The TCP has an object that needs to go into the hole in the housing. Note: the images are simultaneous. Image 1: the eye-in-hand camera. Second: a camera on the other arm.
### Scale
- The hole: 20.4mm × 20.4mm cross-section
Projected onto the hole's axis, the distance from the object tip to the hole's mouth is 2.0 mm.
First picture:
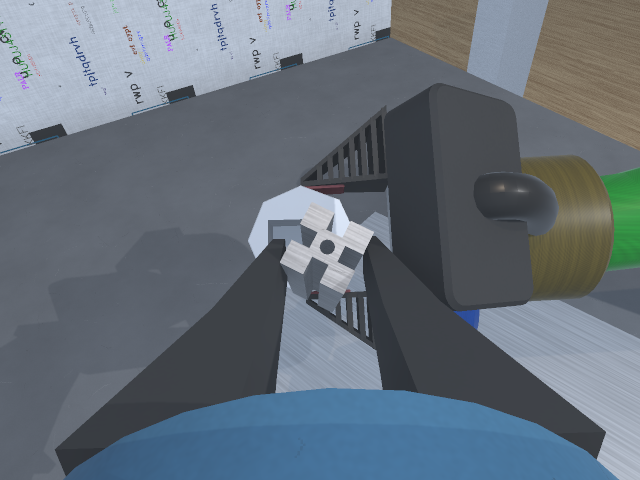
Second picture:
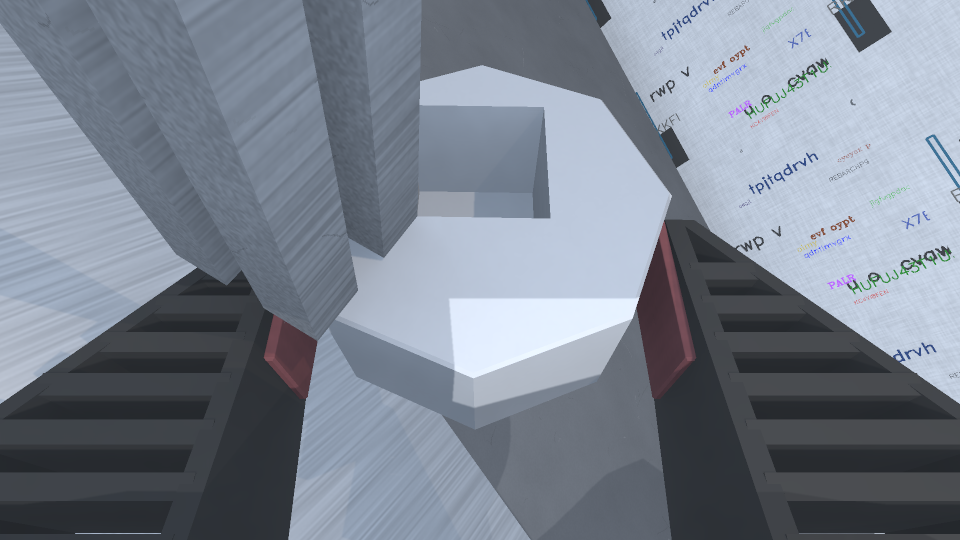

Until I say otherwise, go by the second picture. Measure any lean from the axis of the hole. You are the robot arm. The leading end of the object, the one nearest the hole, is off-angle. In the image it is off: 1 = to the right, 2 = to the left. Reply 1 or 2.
2

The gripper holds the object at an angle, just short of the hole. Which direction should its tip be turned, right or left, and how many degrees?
Right, 6 degrees

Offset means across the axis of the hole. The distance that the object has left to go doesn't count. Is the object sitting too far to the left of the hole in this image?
Yes

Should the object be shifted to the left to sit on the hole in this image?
No

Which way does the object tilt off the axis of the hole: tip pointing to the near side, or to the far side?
Far side

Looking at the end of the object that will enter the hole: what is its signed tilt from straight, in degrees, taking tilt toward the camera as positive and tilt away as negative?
-3°

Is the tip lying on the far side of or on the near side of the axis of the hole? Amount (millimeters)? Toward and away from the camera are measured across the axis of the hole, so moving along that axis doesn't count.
8.6 mm to the near side

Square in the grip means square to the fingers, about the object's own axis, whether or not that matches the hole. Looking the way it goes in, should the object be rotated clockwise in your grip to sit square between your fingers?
No

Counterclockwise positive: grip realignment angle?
+28°

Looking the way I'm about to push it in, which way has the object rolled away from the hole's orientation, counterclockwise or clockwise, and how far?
Clockwise, 28°.

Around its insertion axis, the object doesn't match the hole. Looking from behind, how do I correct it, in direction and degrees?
Counter-clockwise by 28°
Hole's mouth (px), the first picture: (289, 241)
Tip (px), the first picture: (322, 283)
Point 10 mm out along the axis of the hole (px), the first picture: (288, 238)
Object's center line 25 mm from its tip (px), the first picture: (323, 275)
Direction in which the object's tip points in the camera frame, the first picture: [-0.02, 0.22, 0.98]
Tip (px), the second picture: (302, 234)
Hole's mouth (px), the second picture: (473, 157)
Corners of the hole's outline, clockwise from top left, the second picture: (406, 105), (544, 106), (550, 218), (391, 215)
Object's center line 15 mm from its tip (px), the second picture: (275, 150)
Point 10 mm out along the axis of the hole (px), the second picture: (472, 100)
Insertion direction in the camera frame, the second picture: [0.00, 0.51, 0.86]
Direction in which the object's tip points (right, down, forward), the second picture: [-0.11, 0.48, 0.87]
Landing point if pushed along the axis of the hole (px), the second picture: (307, 243)
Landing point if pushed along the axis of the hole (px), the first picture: (322, 283)

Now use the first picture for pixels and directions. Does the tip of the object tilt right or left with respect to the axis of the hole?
Left

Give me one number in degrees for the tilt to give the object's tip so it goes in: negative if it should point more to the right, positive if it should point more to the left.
-2°
